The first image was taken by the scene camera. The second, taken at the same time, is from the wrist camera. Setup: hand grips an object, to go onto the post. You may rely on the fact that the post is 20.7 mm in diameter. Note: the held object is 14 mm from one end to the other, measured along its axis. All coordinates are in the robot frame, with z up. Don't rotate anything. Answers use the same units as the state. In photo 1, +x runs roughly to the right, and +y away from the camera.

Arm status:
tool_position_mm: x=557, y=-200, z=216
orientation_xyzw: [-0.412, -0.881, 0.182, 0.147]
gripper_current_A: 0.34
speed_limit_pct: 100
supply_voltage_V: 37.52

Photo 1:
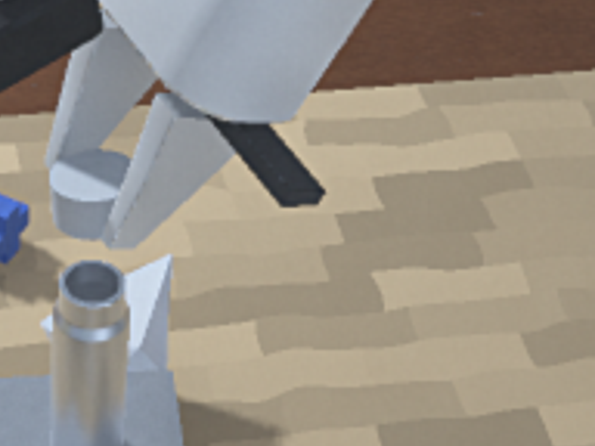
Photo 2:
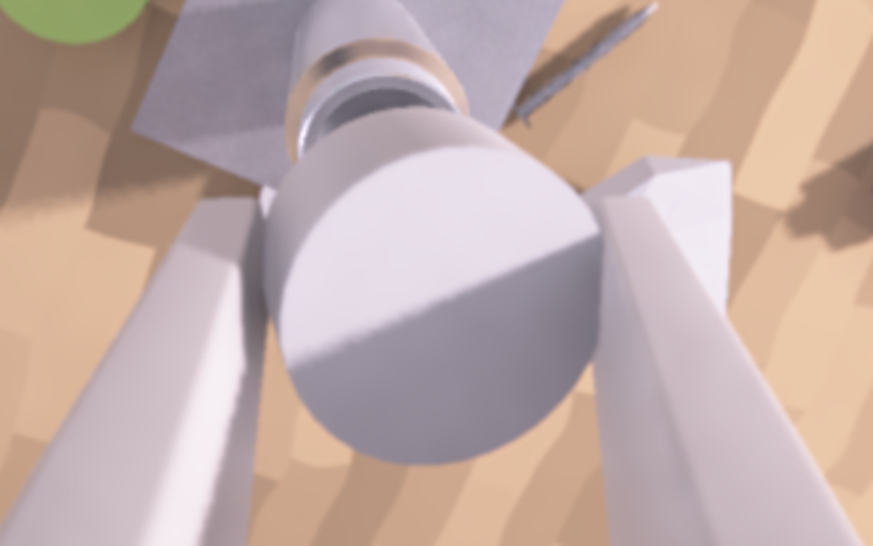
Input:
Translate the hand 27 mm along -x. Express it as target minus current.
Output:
x=-27, y=0, z=0

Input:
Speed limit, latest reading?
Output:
100%
